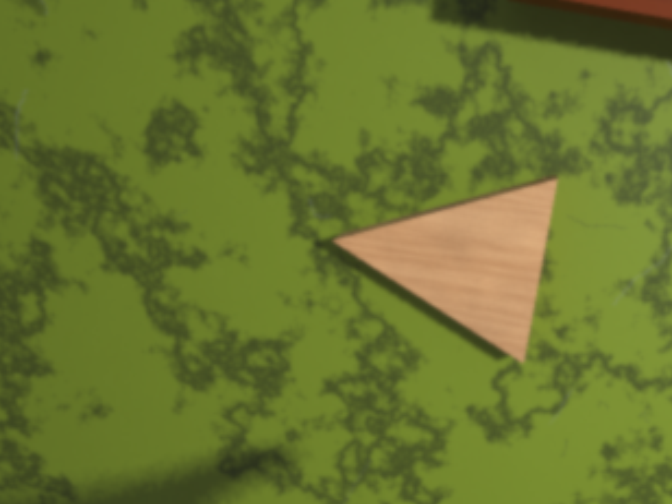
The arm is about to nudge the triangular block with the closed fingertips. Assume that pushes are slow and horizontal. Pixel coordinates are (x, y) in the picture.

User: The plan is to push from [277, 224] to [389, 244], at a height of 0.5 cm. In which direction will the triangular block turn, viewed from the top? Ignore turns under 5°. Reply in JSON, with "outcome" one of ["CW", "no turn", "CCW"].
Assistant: {"outcome": "no turn"}
